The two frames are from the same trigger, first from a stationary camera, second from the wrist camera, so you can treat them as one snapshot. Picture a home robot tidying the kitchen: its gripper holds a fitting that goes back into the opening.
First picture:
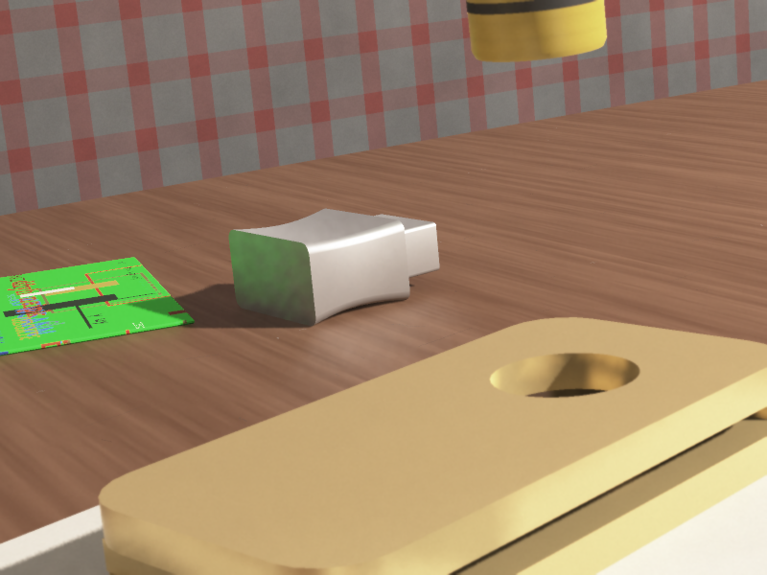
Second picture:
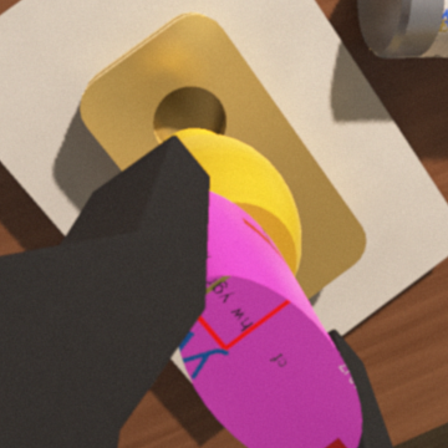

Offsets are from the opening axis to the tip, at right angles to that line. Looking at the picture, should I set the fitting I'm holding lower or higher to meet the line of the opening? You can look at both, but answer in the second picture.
lower

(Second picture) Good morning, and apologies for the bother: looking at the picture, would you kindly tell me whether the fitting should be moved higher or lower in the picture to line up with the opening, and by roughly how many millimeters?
Lower, by 0.8 mm

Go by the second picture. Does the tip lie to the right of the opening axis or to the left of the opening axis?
Left

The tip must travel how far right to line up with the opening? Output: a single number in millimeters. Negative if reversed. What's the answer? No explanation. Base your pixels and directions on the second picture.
4.5

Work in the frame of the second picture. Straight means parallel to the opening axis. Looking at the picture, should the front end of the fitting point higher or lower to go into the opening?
lower

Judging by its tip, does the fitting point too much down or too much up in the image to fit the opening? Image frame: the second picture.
up

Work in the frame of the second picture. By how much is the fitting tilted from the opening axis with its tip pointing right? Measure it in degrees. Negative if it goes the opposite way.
-1.8

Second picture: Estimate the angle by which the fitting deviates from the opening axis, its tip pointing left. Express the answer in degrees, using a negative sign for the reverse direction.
1.8
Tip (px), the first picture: (539, 50)
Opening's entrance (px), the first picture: (564, 374)
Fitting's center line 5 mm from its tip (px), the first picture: (536, 17)
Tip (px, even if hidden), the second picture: (192, 170)
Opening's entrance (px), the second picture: (190, 122)
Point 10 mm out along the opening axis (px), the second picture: (193, 130)
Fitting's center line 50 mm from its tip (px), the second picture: (238, 289)
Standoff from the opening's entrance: 49.4 mm
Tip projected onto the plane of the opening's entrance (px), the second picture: (175, 120)
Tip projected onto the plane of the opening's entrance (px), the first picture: (561, 365)
